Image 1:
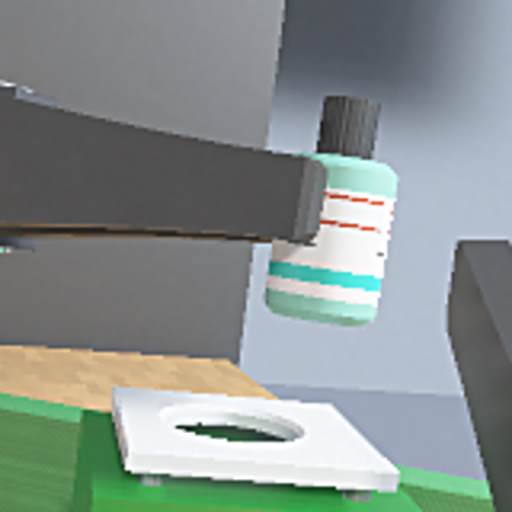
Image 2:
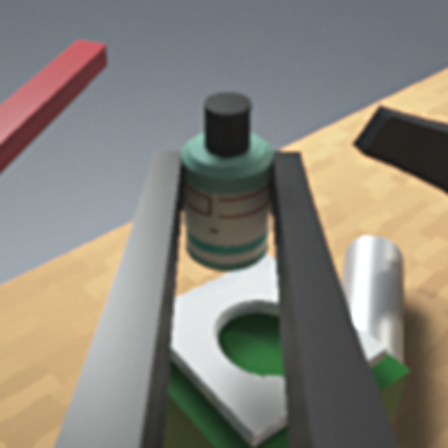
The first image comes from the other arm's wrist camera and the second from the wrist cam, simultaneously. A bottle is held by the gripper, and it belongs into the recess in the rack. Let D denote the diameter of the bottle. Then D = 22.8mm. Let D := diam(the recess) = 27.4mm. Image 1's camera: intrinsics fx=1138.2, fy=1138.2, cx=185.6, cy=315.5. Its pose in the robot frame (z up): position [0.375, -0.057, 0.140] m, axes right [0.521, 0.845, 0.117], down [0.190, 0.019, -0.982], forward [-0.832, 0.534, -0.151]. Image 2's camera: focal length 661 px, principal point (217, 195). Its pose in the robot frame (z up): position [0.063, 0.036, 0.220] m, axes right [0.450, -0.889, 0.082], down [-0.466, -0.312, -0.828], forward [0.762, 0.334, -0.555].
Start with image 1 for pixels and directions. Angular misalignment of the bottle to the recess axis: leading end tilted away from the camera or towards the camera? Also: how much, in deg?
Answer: towards, 5 degrees
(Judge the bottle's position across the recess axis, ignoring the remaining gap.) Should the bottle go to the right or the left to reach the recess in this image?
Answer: The left
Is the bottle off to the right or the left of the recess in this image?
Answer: The right
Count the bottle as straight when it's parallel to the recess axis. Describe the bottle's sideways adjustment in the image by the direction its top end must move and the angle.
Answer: Left, 2°
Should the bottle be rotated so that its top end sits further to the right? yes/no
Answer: no
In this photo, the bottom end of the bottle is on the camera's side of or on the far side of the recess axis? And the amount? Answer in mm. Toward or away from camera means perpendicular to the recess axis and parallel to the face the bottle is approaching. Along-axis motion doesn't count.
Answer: far side, 7.3 mm
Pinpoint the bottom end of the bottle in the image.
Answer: (317, 319)
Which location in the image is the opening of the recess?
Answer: (232, 422)
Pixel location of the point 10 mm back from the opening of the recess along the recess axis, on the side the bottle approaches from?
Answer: (238, 374)
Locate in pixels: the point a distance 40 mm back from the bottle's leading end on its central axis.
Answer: (348, 123)
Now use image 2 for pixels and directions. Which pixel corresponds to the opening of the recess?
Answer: (265, 336)
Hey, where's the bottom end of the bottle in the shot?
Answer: (226, 250)
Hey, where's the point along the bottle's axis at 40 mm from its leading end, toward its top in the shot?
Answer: (227, 119)
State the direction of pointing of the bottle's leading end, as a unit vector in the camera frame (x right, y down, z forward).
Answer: [0.01, 0.82, 0.57]
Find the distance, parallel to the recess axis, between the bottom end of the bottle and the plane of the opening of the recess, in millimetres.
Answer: 22.0 mm
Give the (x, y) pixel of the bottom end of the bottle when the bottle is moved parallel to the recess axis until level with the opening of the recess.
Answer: (220, 309)
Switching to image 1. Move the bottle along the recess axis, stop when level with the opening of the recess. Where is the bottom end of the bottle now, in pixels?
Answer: (302, 423)
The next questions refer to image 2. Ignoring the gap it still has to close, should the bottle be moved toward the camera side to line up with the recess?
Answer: Yes
